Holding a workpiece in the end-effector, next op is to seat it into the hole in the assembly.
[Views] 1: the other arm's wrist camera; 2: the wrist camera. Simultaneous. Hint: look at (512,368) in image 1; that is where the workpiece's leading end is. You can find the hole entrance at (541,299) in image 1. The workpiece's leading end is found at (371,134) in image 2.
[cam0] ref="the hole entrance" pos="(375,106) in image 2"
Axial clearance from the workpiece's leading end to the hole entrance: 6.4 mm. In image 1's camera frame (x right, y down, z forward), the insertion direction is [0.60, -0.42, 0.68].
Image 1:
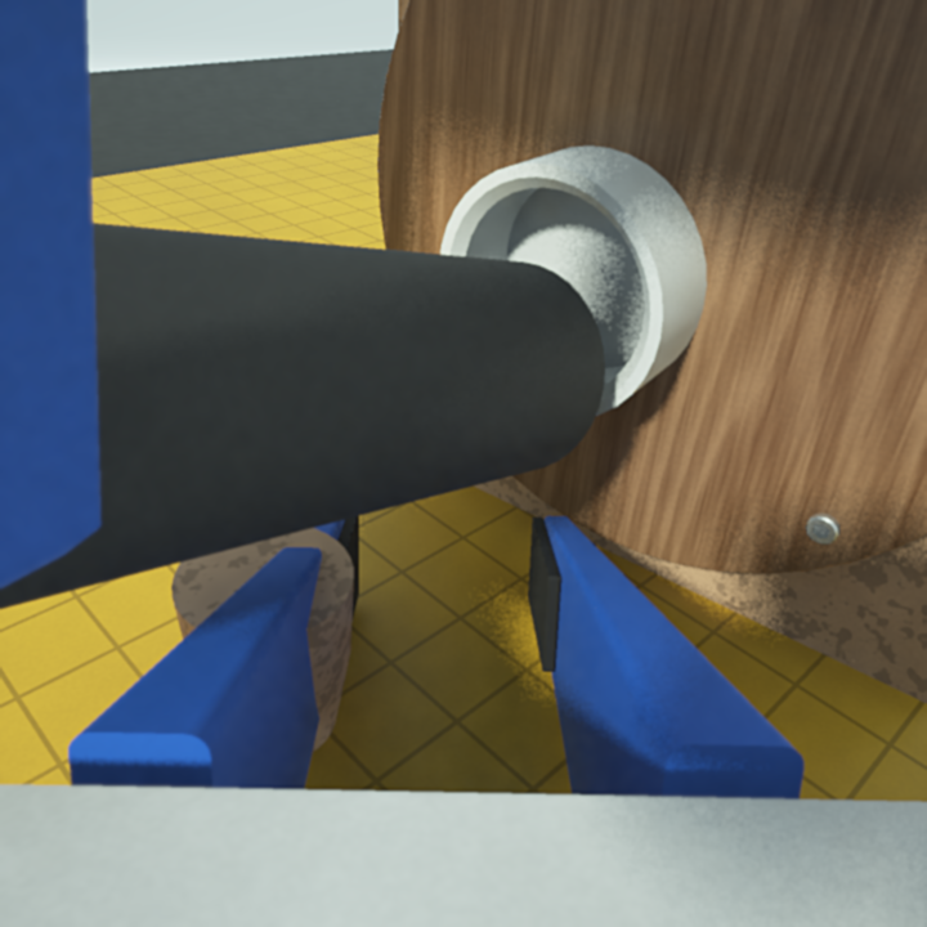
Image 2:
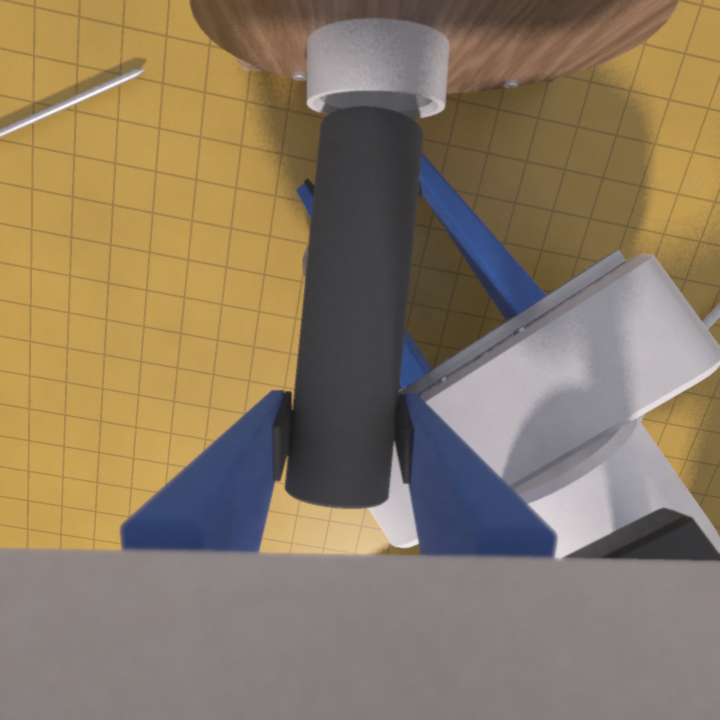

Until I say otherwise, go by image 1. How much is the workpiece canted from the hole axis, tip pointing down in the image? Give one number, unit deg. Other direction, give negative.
+15
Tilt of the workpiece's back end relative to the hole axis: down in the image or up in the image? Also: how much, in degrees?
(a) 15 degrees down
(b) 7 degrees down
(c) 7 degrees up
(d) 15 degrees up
d
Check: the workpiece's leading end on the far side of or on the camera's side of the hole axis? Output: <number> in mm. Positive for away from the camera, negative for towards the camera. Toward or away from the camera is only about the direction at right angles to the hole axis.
+7.5
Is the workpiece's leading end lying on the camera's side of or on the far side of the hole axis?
far side
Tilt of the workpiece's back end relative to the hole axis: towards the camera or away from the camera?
towards
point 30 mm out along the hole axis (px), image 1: (429,359)
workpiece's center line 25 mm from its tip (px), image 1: (415,376)
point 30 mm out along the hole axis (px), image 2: (371,205)
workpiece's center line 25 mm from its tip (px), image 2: (364,206)
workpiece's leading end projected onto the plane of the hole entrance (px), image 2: (372,113)
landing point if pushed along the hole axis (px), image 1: (532,355)
